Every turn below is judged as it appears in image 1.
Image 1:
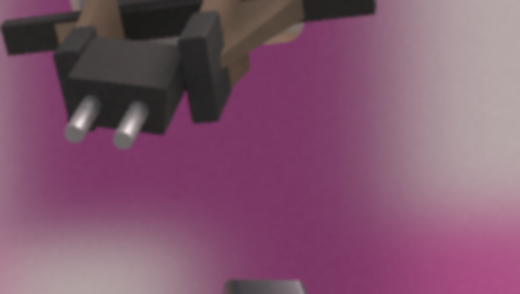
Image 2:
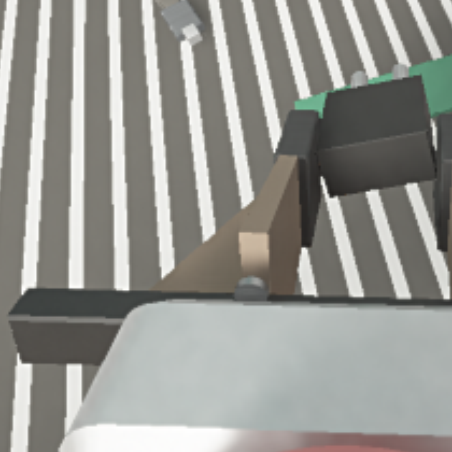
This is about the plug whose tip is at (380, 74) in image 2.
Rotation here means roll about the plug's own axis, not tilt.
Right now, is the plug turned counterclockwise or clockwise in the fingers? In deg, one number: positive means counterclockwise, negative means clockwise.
-13.2
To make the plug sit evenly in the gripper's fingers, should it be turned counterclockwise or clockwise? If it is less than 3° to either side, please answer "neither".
counterclockwise
